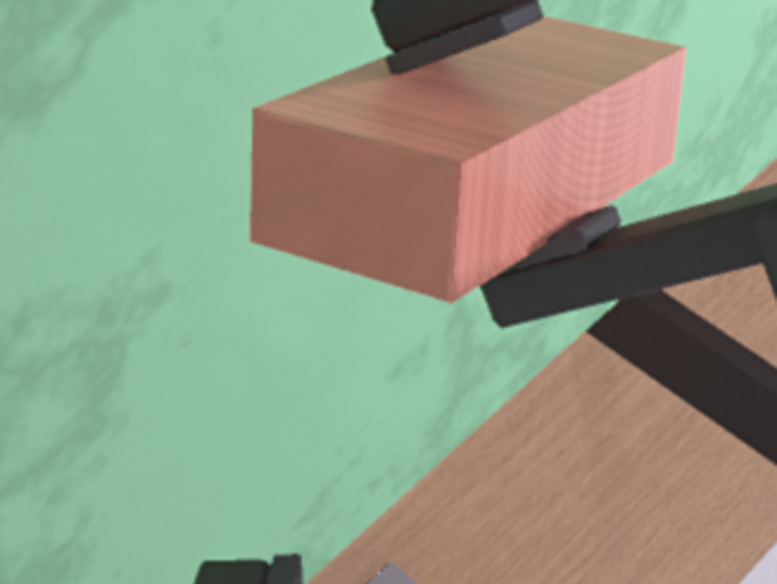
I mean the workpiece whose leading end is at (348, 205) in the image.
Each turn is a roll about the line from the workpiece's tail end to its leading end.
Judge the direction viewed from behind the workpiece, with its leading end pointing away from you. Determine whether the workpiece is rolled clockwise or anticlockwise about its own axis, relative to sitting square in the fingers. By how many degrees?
anticlockwise, 28.7°
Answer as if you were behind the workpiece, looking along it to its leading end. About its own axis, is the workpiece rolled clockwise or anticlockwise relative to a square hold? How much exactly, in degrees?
anticlockwise, 28.7°
